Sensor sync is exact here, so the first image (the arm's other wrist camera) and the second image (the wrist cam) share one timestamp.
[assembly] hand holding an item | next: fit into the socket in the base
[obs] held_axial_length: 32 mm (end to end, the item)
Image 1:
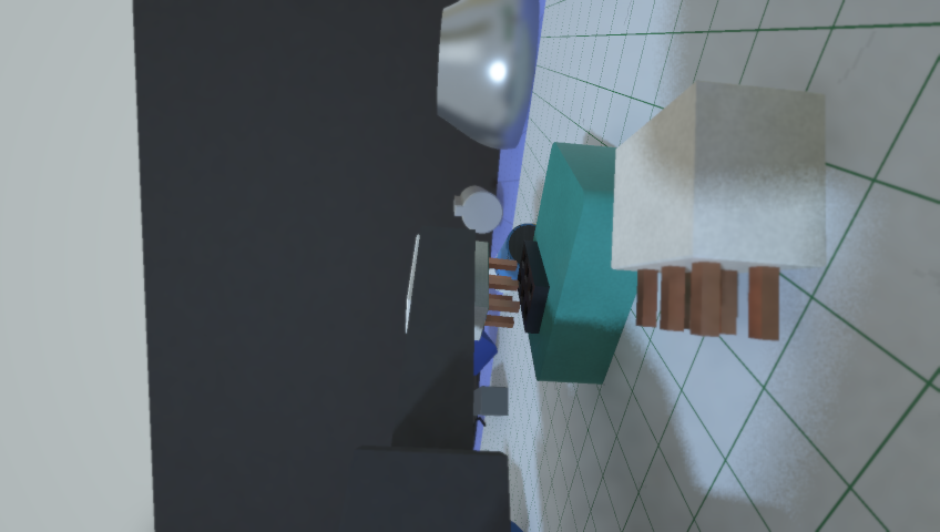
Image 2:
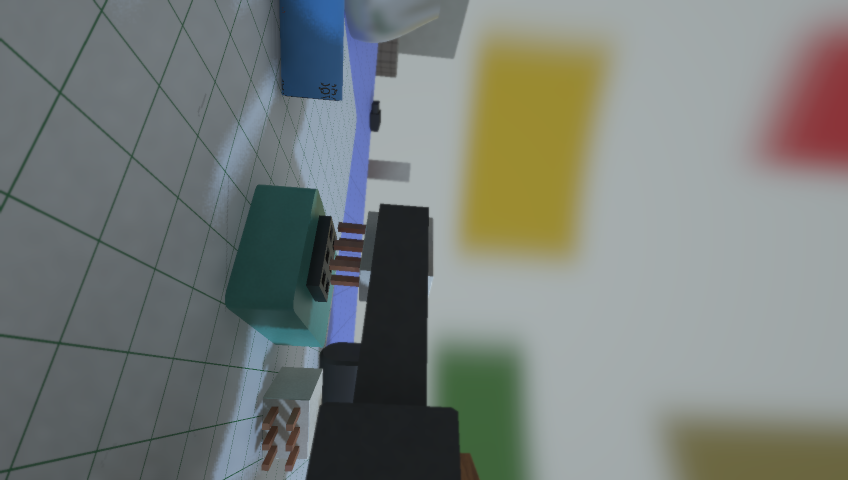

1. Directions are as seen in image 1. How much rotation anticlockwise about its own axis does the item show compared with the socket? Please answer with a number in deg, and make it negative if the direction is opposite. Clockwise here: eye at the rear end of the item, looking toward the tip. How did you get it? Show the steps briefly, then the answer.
Across its tip, its midline runs from [513, 271] to [516, 318]
Matched to the socket, that would run from [511, 276] to [517, 312]
So it's rolled about 15° clockwise
Answer: -15

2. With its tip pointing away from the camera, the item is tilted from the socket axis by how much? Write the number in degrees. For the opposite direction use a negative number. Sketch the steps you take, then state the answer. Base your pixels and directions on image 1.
If it were straight, the item would be seen about 81° from end-on
It's seen about 79° from end-on
Its rear end leans 81 - 79 = 2° nearer to the camera, so its tip points further from the camera
Answer: +2

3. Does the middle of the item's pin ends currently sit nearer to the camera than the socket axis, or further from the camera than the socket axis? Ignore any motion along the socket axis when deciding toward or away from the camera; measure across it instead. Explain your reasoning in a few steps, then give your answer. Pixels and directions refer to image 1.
Image 1: tip at [514, 293], socket at [524, 284]
Image 2: tip at [334, 252], socket at [329, 259]
Let g be the gap along the axis, d the offset away from image 1's camera, and s the offset downward in image 1
s ≈ 3.1 mm
In image 1 it looks 2.8 mm out along the axis: 0.98 g + 0.18 d = 2.8
In image 2 it looks -2.5 mm across the axis (down is positive): -0.97 d + 0.23 s = -2.5
Solving: g = 2.2 mm, d = 3.3 mm
Answer: Further

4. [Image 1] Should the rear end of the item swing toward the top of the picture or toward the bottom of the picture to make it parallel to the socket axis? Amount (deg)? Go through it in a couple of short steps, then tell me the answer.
Tip at [514, 293]
30 mm back along its center line: [417, 283]
If it were straight, that would be at [417, 287]
The difference has a component of 3.2 px toward the top of the picture
At about 3.31 px/mm, that's 3.2 / 3.31 = 1.0 mm
Its rear end leans asin(1.0 / 30) = 2° that way, so its tip points toward the bottom of the picture
Answer: 2° down
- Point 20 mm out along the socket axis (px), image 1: [458, 279]
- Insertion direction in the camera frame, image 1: [1.00, 0.07, 0.06]
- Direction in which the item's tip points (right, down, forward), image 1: [0.99, 0.11, 0.09]
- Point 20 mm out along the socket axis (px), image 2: [388, 263]
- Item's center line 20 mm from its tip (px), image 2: [395, 258]
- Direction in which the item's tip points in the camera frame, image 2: [-0.99, -0.10, -0.10]
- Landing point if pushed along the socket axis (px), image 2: [327, 252]
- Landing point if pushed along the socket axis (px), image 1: [521, 294]

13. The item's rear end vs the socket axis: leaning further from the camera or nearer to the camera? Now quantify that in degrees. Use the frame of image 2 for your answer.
2° further
